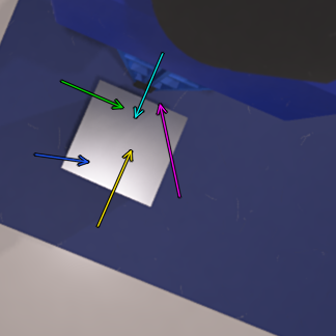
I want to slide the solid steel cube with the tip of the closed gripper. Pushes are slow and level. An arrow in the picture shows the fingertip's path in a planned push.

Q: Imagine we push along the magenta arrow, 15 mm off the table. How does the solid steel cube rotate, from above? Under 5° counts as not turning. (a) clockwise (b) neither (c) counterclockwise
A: c
